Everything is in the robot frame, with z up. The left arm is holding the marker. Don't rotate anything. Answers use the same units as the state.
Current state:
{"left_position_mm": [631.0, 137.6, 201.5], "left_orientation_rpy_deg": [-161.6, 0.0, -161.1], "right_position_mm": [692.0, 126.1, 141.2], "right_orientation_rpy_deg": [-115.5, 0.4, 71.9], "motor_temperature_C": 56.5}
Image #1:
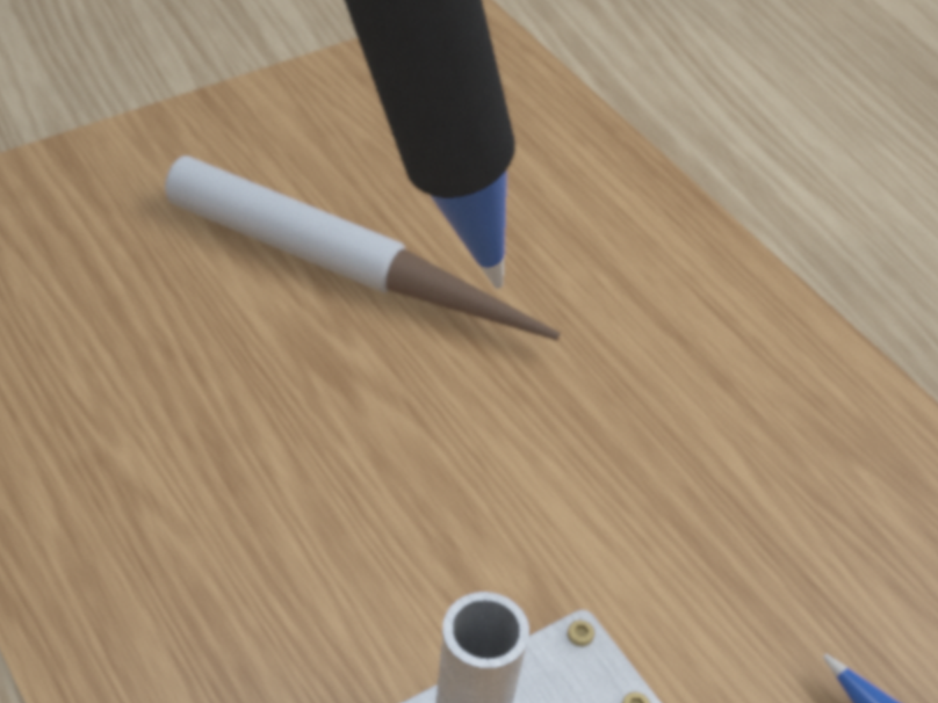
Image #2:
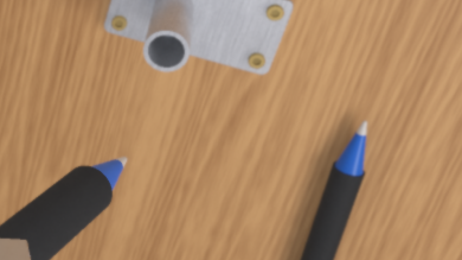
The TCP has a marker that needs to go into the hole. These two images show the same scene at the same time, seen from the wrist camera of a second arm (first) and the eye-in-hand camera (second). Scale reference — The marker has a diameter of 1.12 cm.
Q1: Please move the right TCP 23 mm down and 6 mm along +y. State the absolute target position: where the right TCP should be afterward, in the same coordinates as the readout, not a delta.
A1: [692.0, 132.1, 118.2]
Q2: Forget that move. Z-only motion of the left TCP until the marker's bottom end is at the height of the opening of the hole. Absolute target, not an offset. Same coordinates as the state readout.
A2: [631.0, 137.6, 120.2]
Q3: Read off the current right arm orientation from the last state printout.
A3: [-115.5, 0.4, 71.9]
